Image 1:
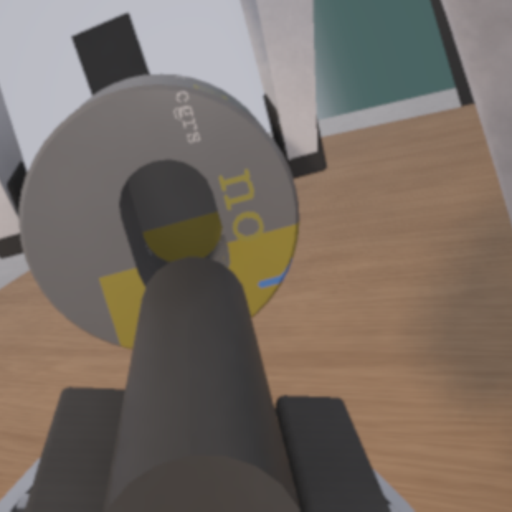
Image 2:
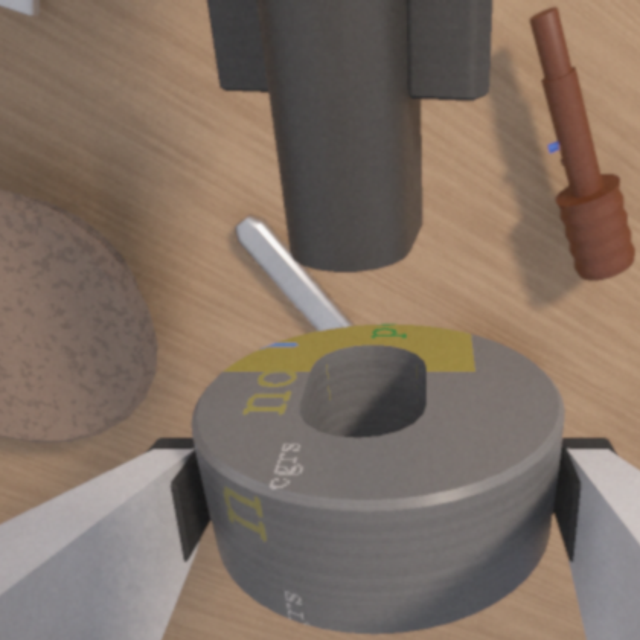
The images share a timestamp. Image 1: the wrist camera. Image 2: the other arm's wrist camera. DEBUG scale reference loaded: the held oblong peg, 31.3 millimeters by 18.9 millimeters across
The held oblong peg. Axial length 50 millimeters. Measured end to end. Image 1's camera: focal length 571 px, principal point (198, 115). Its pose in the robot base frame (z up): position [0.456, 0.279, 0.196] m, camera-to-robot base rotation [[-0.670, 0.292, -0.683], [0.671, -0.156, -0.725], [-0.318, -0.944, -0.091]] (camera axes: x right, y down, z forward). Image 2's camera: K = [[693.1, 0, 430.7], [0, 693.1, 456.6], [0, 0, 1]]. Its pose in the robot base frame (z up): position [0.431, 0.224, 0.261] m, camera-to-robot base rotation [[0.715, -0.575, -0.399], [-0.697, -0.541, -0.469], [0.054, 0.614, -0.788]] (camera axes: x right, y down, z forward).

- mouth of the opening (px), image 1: (175, 233)
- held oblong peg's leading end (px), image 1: (198, 341)
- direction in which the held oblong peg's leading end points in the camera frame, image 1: [-0.02, -0.10, 0.99]
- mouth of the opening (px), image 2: (366, 385)
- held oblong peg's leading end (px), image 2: (360, 234)
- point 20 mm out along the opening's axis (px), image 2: (359, 266)
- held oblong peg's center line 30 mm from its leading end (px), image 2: (344, 19)
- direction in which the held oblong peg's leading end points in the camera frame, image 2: [0.01, 0.79, 0.61]
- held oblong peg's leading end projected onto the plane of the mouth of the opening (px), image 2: (366, 352)
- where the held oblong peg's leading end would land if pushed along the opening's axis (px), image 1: (195, 287)

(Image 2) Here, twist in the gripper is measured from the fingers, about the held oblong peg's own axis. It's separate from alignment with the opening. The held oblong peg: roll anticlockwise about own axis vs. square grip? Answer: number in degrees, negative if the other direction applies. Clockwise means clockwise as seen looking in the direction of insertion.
11

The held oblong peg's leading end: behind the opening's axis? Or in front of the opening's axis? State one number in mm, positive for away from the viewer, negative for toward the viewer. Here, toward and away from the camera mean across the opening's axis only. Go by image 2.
12.9

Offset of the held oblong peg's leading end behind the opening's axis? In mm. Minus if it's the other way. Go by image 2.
12.9

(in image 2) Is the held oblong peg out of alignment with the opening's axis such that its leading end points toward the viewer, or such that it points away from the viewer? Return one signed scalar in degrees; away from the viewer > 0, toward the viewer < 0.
4

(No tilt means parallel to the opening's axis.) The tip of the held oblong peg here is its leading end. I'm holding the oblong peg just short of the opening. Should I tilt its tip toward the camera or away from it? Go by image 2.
Toward the camera.

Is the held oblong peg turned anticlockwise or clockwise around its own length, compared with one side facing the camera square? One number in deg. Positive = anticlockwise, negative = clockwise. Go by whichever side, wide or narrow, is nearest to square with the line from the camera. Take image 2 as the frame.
-14

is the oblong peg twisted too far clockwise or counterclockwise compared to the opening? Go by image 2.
clockwise

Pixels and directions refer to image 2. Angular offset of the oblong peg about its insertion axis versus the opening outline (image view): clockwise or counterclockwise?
clockwise

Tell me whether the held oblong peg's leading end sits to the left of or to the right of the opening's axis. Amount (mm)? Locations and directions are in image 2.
right, 0.4 mm

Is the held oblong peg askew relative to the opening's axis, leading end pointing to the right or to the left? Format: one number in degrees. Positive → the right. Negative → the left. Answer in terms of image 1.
1
